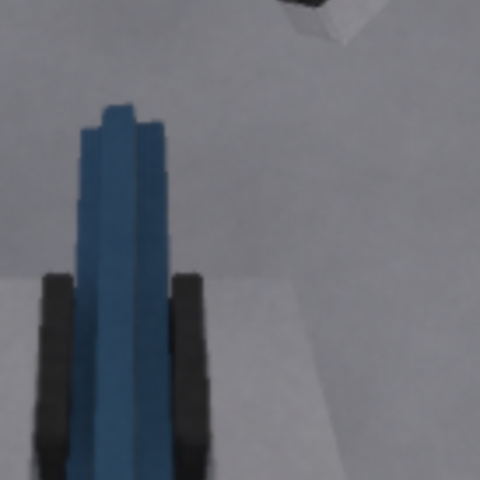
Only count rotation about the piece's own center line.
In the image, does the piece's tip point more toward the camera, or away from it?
Away

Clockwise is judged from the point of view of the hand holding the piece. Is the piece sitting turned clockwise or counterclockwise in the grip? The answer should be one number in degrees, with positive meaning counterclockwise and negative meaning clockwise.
8

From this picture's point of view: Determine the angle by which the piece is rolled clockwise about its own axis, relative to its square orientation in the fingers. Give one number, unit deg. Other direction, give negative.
-8
